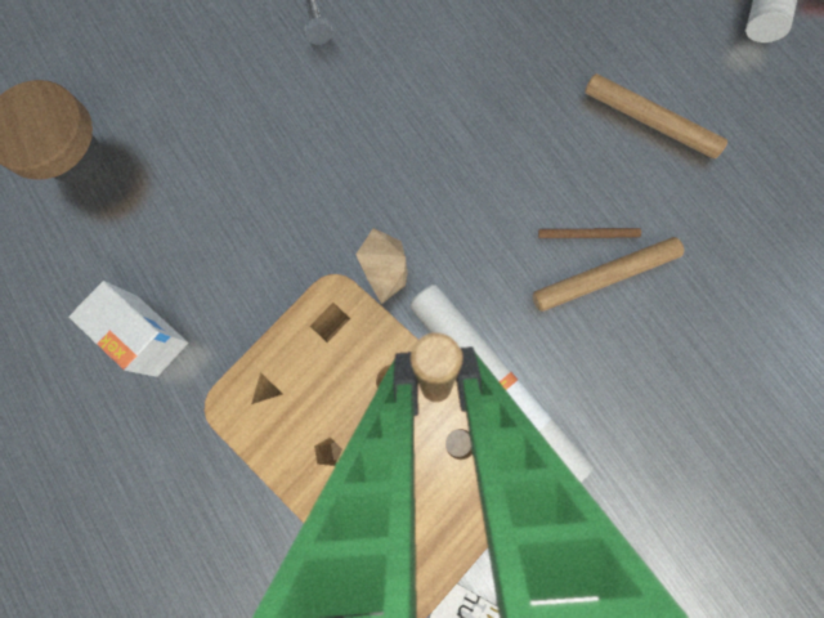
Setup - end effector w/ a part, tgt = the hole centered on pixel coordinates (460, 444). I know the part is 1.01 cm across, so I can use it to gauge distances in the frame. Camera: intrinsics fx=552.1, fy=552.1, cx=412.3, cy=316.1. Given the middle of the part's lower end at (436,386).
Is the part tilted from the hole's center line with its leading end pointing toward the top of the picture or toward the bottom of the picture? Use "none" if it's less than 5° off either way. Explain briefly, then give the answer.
Leading end at (436,386)
50 mm back along its center line: (436,369)
If it were straight, that would be at (434,369)
The difference has a component of 0.0 px toward the bottom of the picture
At about 4.26 px/mm, that's 0.0 / 4.26 = 0.0 mm
Its rear end leans asin(0.0 / 50) = 0° that way
Final answer: none
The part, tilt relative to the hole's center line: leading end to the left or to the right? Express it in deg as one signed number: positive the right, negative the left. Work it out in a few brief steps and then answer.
Leading end at (436,386)
50 mm back along its center line: (436,369)
If it were straight, that would be at (434,369)
The difference has a component of 2.2 px to the right
At about 4.28 px/mm, that's 2.2 / 4.28 = 0.5 mm
Its rear end leans asin(0.5 / 50) = 1° that way, so its leading end points to the left
Final answer: -1
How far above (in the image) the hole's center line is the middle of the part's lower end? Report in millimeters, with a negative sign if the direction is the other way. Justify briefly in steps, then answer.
Leading end at (436,386), hole at (460,444)
Gap along the axis ≈ 39.1 mm
Pushed straight in, it lands at (437,395)
Its miss has a component of 49.1 px toward the top of the picture
Scale that way ≈ 2.62 px/mm
Offset = 49.1 / 2.62 = 18.7 mm
Final answer: 18.7
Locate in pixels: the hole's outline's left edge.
(445,444)
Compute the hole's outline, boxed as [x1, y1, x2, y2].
[445, 428, 475, 459]
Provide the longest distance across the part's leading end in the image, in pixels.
25 px
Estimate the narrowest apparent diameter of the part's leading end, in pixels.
25 px
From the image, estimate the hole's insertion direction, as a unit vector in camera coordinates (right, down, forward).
[0.05, 0.21, 0.98]
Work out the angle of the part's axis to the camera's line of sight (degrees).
5°
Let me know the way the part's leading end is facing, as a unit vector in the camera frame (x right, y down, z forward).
[0.04, 0.21, 0.98]
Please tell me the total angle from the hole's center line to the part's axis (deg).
1°
